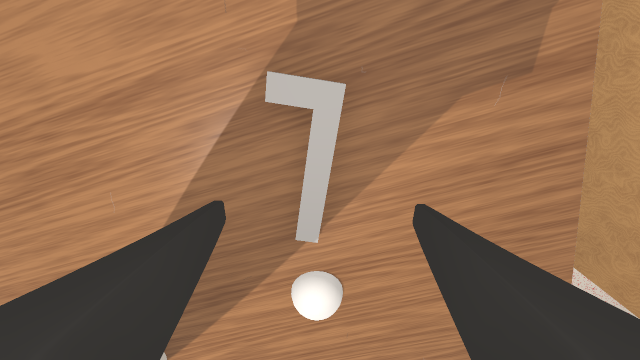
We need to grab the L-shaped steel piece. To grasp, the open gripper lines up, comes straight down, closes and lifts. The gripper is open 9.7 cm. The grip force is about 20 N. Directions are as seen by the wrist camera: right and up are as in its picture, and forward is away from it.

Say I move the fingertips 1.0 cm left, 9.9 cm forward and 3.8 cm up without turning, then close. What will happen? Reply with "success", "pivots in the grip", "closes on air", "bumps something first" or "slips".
success
